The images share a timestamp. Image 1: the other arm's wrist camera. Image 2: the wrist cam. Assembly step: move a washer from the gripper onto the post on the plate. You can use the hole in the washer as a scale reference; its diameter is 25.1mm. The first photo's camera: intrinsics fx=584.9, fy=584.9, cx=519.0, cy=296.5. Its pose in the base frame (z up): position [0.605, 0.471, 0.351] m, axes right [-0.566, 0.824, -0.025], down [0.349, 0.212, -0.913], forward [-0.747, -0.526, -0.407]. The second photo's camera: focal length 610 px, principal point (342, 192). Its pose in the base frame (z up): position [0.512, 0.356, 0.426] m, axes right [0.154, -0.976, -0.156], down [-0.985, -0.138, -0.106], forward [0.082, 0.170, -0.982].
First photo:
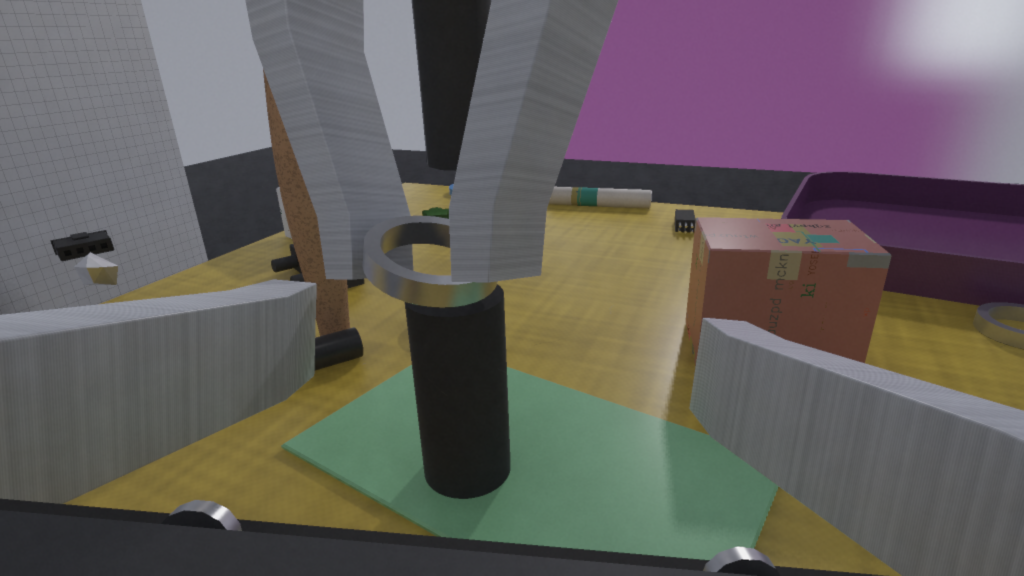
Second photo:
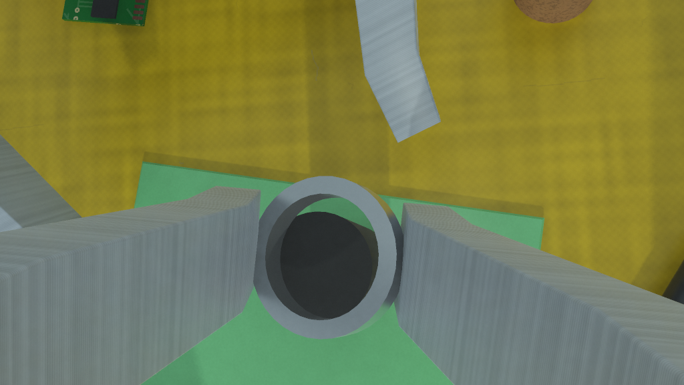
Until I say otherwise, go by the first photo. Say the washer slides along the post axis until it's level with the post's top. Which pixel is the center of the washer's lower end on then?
(434, 295)

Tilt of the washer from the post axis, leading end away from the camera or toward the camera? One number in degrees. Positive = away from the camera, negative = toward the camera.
11

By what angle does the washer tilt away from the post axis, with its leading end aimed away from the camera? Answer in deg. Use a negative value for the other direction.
11

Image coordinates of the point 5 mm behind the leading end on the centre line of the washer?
(434, 251)

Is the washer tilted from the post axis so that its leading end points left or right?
Left

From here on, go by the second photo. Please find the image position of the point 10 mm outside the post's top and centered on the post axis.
(307, 267)

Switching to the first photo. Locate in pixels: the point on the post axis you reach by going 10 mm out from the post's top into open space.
(451, 256)

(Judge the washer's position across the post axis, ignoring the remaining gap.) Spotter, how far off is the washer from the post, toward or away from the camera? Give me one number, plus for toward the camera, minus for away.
-0.9 mm

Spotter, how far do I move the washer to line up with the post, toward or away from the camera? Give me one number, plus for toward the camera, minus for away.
+0.9 mm

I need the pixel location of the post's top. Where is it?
(454, 295)

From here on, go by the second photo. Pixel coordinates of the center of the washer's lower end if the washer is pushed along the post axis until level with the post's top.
(338, 257)

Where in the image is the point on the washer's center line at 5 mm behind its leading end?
(322, 256)

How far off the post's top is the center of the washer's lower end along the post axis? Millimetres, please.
6.8 mm

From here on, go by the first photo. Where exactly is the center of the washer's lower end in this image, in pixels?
(431, 269)

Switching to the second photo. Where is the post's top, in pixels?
(317, 266)

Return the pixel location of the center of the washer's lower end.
(332, 257)

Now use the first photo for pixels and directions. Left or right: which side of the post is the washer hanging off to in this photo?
left

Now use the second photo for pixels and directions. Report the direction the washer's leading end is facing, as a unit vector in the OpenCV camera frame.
[0.41, 0.14, 0.90]
